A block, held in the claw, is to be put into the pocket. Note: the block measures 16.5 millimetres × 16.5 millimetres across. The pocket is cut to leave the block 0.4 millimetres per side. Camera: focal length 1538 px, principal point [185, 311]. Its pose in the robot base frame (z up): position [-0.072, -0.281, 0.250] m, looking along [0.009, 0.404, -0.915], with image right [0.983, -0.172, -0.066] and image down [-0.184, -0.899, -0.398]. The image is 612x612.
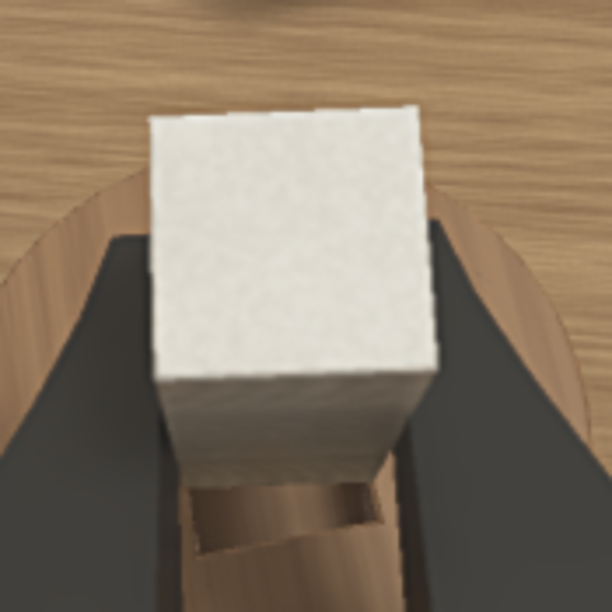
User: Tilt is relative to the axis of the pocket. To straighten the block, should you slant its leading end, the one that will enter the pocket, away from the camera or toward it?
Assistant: toward
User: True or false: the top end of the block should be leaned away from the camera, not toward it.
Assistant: True
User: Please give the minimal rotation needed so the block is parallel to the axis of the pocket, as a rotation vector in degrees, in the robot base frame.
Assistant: [-9, 0, 0]
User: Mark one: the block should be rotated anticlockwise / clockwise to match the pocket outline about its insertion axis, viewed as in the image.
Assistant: anticlockwise
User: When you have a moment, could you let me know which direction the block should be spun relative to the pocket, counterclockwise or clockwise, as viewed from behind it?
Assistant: Counterclockwise
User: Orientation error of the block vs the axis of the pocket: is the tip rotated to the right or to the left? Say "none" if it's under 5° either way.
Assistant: none
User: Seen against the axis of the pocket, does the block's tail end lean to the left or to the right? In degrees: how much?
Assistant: right, 1°
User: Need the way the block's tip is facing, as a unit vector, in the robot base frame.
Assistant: [0.00, 0.16, -0.99]
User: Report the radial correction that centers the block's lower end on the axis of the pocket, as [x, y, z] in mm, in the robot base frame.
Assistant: [-0.7, -0.5, 0.0]
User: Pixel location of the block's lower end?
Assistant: [274, 393]
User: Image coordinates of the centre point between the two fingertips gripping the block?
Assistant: [275, 255]
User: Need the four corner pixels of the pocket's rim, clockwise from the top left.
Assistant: [168, 385], [339, 353], [377, 519], [198, 553]
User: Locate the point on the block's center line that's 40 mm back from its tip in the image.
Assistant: [286, 264]
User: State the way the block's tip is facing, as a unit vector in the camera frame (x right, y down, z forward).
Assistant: [0.04, 0.25, 0.97]
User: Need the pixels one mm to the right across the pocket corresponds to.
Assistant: 10.3
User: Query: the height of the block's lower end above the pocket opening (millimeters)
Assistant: 14.3 mm
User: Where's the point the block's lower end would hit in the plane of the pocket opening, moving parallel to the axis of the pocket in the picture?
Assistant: [276, 444]
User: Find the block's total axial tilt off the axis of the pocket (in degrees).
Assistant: 9°
